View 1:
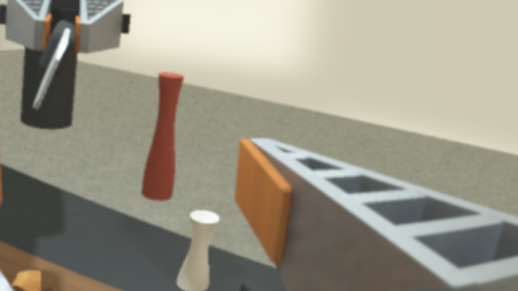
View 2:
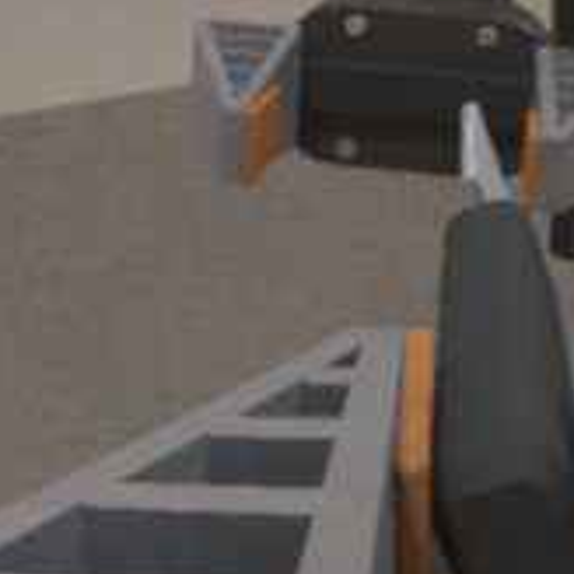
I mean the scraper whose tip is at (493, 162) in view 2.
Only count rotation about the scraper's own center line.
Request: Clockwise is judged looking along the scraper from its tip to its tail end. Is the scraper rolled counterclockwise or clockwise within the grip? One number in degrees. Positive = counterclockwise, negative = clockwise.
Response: -19.6
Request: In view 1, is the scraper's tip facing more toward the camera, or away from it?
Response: Toward
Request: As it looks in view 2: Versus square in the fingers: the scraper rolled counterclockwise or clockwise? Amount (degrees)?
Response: 19.6 deg counterclockwise
